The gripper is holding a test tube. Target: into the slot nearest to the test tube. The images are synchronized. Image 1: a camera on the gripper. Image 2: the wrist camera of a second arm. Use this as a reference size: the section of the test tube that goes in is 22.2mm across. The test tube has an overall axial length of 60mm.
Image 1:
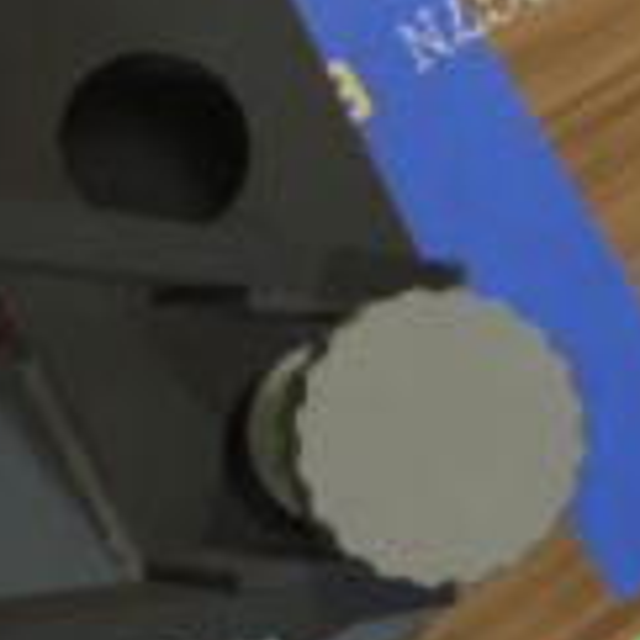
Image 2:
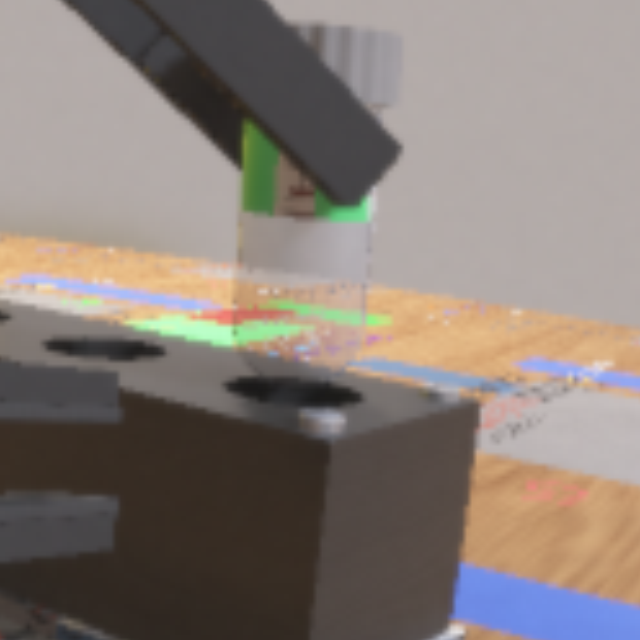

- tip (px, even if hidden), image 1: [322, 430]
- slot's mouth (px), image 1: [313, 448]
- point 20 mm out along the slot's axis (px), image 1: [348, 449]
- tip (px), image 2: [293, 386]
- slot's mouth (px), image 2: [293, 391]
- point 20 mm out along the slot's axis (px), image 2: [304, 271]
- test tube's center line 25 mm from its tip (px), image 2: [304, 239]
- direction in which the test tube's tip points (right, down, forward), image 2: [-0.06, 0.97, 0.24]
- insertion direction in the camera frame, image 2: [-0.07, 0.97, 0.22]
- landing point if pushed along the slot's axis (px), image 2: [293, 387]
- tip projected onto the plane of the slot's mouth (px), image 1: [322, 430]
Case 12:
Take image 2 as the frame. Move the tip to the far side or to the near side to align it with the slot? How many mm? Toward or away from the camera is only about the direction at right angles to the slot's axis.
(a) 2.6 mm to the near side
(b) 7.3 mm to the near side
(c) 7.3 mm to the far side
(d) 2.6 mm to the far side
a
